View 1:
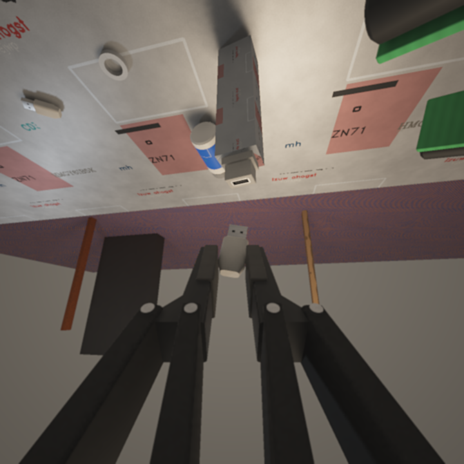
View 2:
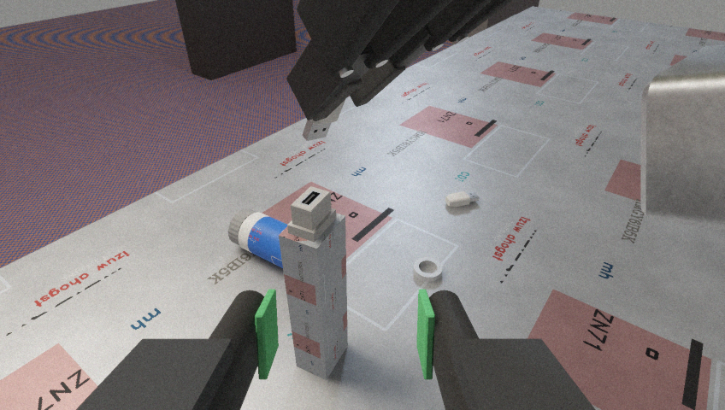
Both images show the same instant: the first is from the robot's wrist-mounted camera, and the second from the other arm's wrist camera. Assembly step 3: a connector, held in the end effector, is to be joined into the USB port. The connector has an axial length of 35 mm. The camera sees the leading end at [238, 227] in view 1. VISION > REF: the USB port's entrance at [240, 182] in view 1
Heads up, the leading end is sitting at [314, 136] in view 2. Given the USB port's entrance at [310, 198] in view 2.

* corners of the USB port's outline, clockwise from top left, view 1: [231, 182], [247, 178], [249, 182], [234, 185]
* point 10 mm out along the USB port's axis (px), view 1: [240, 193]
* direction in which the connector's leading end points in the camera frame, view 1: [0.16, -0.76, 0.63]
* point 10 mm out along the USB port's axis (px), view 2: [309, 182]
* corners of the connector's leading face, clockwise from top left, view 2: [301, 135], [320, 131], [326, 137], [306, 141]
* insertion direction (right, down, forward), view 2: [-0.01, 0.81, 0.59]
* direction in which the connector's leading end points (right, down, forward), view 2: [-0.35, 0.67, 0.66]
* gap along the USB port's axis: 37.9 mm
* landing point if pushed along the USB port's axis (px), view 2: [318, 199]
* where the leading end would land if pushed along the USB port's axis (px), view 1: [238, 179]
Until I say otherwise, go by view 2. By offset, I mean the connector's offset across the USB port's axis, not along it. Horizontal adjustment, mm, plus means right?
-3.8 mm
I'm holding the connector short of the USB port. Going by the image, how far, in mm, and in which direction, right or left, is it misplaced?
3.8 mm, right
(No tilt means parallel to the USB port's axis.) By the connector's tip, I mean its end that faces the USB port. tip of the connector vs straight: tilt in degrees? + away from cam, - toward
+11°
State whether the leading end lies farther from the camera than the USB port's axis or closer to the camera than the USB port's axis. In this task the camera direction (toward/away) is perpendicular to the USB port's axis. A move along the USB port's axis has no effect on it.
closer
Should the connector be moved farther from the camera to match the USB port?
Yes
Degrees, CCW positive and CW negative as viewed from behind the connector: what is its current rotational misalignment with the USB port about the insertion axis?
-22°
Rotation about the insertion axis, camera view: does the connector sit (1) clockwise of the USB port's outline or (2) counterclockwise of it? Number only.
1
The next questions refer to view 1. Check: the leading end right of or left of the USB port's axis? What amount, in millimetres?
1.9 mm left
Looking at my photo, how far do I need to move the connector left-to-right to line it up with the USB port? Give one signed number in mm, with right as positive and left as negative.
+1.9 mm
